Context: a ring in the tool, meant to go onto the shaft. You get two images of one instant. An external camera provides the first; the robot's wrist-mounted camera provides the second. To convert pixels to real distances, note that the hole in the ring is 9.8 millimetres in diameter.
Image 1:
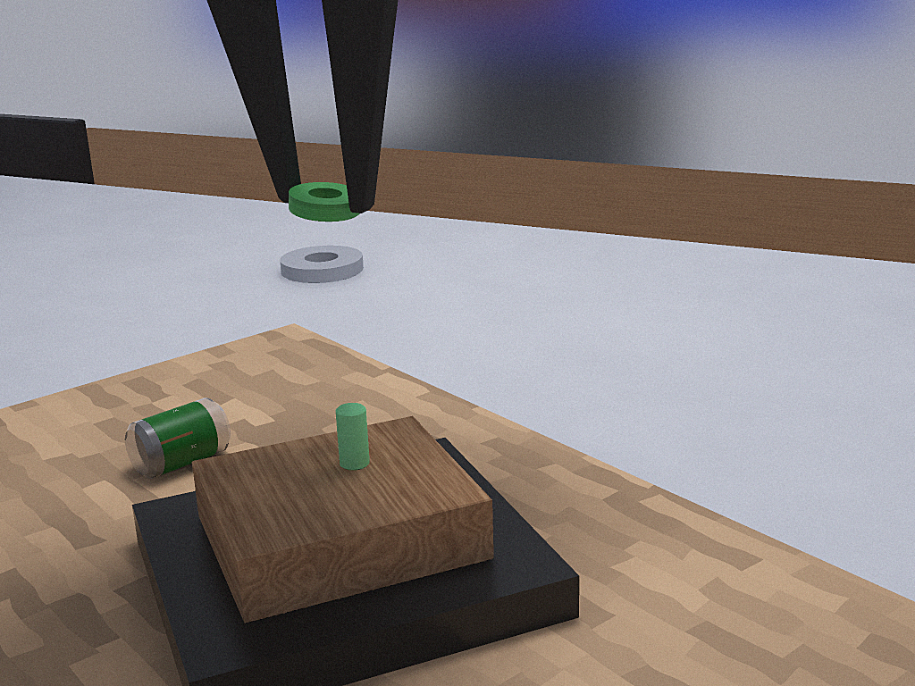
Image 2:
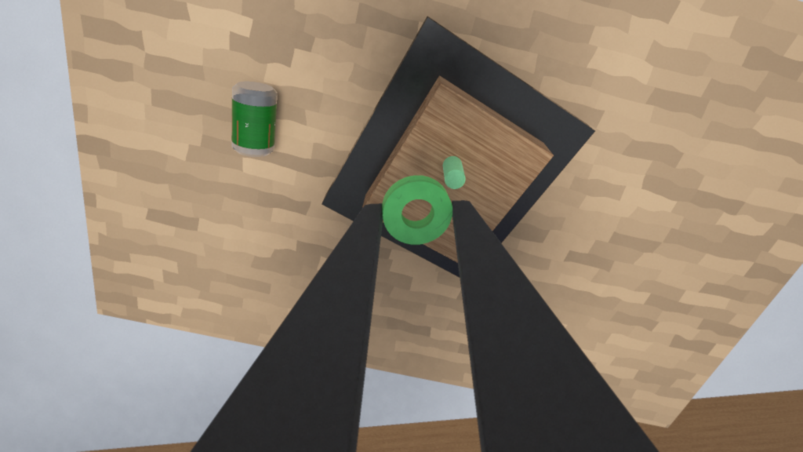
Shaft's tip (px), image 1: x=350, y=408
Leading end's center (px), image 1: x=324, y=210
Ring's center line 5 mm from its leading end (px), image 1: x=325, y=193
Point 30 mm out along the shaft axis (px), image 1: x=343, y=310
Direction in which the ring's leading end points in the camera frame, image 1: [-0.07, 0.90, 0.42]
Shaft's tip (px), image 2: x=455, y=180
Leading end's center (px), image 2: x=415, y=206
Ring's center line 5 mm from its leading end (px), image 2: x=417, y=213
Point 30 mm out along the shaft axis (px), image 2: x=461, y=211
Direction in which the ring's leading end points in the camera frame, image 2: [-0.09, -0.47, 0.88]
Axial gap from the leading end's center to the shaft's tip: 0.0536 m
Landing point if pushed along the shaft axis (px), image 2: x=416, y=149
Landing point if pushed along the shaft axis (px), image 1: x=338, y=380
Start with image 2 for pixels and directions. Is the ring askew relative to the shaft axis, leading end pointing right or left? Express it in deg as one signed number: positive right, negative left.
-7
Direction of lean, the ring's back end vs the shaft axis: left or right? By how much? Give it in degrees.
Right, 7°
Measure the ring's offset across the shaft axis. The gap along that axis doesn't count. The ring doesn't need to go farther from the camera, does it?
Yes, it does.
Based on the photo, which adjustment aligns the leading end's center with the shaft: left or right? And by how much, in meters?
Right, 0.0148 m
